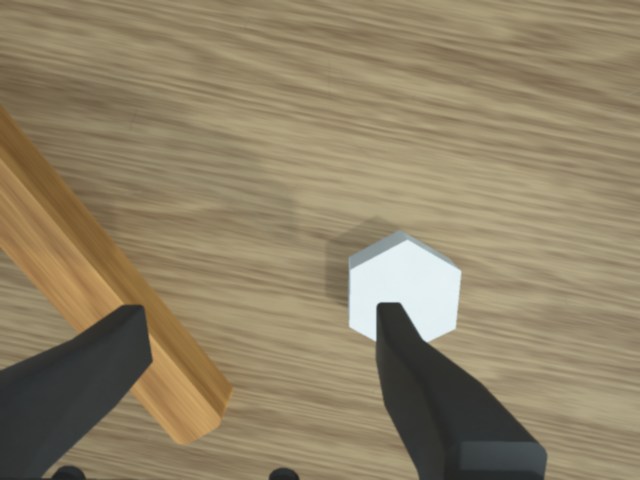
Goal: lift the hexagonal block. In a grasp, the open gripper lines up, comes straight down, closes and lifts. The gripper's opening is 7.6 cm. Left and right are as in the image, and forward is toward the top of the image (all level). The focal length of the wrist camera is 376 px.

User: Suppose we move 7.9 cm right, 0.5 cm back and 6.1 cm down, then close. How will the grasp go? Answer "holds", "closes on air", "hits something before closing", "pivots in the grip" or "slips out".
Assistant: hits something before closing

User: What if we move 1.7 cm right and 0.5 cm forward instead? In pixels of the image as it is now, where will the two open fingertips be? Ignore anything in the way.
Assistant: (198, 321) and (430, 320)

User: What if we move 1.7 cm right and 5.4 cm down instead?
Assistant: (237, 278) and (399, 276)

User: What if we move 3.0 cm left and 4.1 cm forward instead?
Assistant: (39, 213) and (282, 208)

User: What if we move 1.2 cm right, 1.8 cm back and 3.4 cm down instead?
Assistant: (218, 333) and (394, 332)

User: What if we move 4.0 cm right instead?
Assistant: (265, 337) and (498, 336)

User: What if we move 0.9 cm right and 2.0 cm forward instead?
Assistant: (169, 278) and (408, 275)

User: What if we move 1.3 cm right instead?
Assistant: (187, 335) and (416, 334)
